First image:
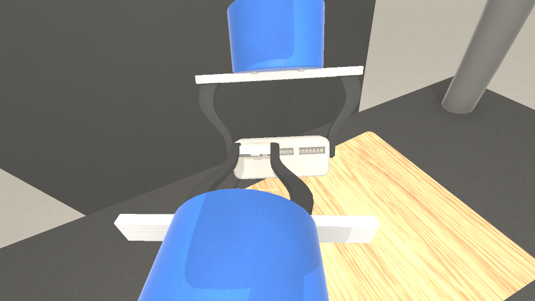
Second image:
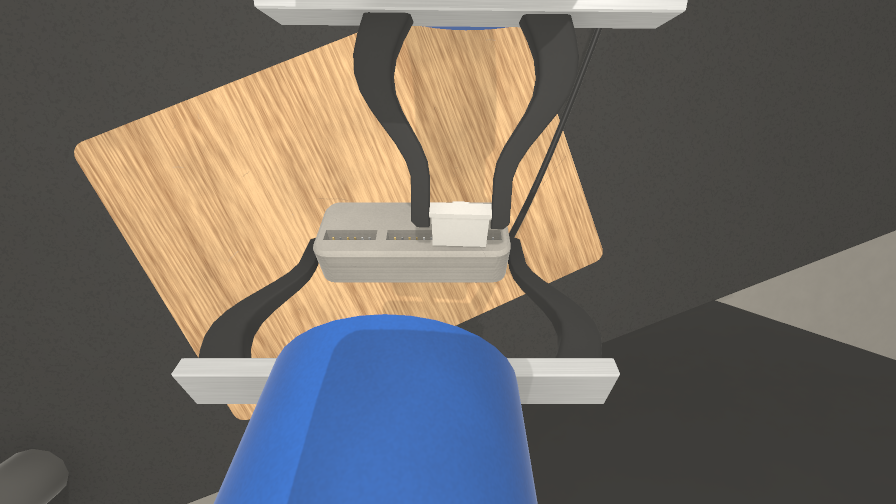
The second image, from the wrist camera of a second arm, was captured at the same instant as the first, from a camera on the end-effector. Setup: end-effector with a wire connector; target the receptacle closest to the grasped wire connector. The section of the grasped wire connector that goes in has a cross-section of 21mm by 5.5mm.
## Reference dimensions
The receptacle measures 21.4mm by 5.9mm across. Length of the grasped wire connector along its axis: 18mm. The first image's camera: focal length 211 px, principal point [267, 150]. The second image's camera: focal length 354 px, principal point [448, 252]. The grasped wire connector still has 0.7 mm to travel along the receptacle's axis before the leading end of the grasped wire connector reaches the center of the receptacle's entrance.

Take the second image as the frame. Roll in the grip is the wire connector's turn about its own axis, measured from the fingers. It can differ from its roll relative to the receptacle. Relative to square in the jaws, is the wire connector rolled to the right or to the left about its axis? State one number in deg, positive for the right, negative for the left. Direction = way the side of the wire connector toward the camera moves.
0
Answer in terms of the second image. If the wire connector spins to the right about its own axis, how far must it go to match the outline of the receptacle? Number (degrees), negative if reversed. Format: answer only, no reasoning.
2
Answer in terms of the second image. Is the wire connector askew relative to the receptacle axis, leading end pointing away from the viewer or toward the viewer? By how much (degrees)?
2° away
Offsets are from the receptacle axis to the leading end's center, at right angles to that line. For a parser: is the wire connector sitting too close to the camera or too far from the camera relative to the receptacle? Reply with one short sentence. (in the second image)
It is too close to the camera.
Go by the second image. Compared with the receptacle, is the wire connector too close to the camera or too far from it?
Too close
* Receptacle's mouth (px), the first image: [249, 153]
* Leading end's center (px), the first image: [257, 147]
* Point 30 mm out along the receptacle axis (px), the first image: [244, 160]
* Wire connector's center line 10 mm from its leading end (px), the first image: [255, 148]
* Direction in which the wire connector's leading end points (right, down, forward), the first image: [0.04, -0.11, 0.99]
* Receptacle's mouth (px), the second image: [475, 234]
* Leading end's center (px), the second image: [459, 241]
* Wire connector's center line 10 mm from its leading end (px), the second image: [460, 223]
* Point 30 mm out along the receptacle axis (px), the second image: [480, 173]
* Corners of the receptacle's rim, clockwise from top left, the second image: [449, 229], [500, 229], [501, 240], [449, 240]
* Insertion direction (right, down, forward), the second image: [0.00, 0.67, 0.74]
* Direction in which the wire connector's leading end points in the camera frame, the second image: [0.00, 0.65, 0.76]
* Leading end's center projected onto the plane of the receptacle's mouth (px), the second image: [459, 242]
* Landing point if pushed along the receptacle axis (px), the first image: [257, 147]
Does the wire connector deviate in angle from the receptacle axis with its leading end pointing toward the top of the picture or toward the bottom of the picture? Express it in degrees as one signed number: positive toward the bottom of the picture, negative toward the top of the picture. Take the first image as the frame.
2
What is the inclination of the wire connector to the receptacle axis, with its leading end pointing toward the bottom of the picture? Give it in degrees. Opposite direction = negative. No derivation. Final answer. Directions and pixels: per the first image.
2
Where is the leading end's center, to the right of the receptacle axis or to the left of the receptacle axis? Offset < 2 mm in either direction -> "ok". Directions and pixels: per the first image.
Right
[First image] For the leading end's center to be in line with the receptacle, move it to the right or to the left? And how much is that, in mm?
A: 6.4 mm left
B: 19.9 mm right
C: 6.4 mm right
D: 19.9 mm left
A
